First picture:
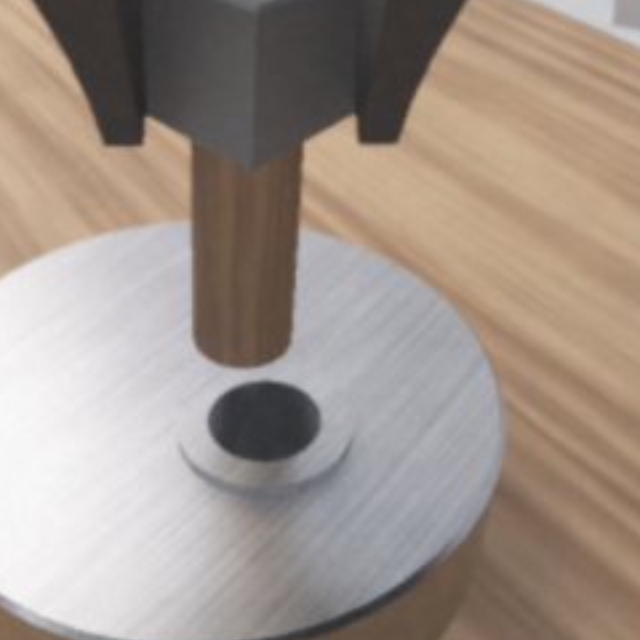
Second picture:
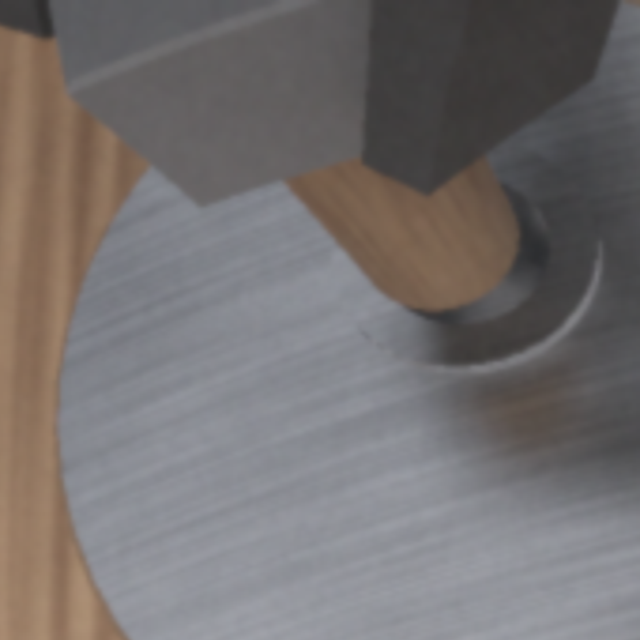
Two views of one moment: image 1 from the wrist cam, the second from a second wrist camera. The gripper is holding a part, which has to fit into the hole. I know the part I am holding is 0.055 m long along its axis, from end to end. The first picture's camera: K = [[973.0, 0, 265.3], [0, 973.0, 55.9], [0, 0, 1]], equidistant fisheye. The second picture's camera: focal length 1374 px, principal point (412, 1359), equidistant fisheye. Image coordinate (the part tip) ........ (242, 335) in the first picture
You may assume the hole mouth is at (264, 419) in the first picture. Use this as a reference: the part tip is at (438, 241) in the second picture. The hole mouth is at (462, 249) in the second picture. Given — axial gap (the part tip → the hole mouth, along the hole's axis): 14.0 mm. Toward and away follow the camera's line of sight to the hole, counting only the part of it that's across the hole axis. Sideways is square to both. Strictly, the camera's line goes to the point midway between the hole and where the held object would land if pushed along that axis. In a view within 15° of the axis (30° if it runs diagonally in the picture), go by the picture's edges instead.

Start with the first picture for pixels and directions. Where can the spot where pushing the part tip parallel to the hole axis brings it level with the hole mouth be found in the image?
(245, 403)
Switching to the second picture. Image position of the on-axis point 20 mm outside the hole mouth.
(420, 174)
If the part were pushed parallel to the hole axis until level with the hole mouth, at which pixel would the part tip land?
(466, 288)
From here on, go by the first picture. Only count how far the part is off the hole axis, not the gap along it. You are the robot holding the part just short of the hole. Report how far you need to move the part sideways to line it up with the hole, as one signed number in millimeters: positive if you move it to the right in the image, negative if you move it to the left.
+2.8 mm
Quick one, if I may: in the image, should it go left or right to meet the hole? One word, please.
right
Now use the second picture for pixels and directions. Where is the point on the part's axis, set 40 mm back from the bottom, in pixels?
(290, 30)
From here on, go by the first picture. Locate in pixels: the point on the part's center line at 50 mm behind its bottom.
(251, 7)
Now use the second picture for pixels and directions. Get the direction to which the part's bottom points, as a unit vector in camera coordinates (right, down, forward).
[0.24, -0.39, 0.89]
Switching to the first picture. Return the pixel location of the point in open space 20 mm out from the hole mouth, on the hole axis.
(262, 318)
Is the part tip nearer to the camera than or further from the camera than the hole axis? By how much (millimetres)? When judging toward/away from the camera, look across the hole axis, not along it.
further, 3.6 mm
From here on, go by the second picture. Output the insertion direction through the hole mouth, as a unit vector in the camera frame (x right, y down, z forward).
[0.21, -0.42, 0.88]
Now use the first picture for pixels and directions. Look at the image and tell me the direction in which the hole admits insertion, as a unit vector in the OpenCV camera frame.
[0.01, 0.90, 0.43]
